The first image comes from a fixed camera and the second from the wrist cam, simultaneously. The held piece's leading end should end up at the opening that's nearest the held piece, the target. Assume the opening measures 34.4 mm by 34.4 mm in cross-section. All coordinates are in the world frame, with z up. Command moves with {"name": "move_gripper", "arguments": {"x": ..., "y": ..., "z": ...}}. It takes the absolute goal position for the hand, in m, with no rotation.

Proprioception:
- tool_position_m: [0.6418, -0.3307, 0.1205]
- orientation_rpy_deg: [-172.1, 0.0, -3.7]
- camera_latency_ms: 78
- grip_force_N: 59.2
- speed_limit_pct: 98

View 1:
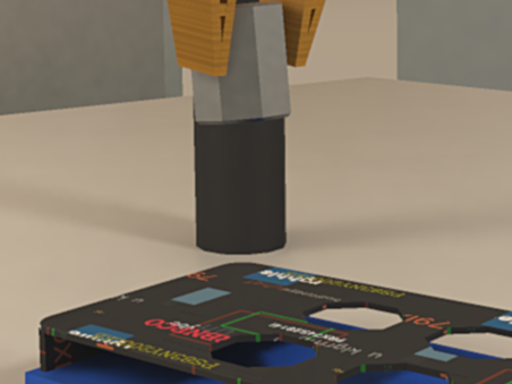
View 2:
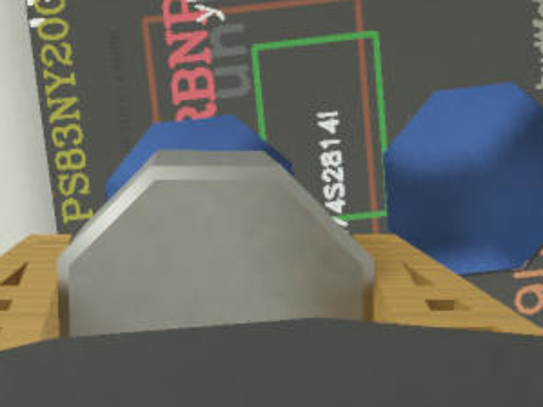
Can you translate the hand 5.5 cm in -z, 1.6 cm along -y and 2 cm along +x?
{"name": "move_gripper", "arguments": {"x": 0.6618, "y": -0.3467, "z": 0.0655}}
